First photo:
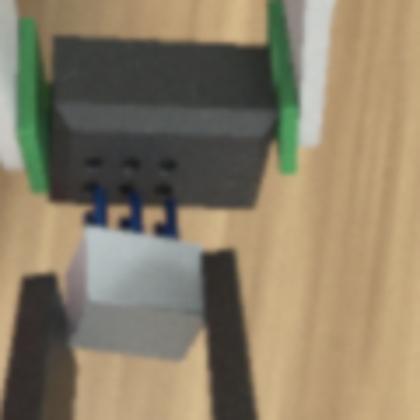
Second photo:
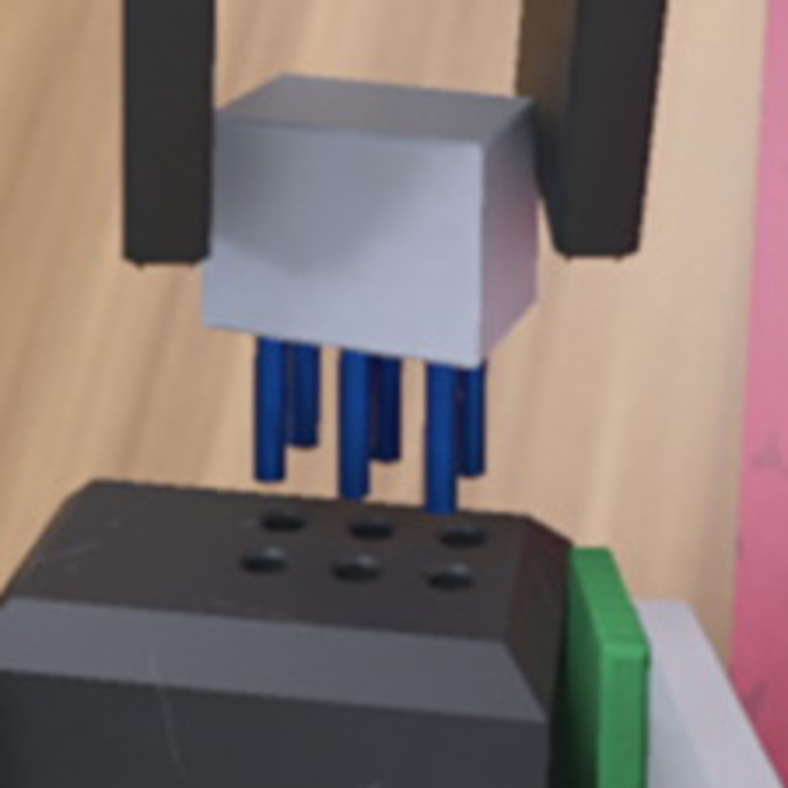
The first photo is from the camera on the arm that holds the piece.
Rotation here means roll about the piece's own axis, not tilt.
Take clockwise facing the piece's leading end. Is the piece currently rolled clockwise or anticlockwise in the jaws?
Anticlockwise

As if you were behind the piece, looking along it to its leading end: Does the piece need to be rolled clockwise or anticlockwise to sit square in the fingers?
Anticlockwise
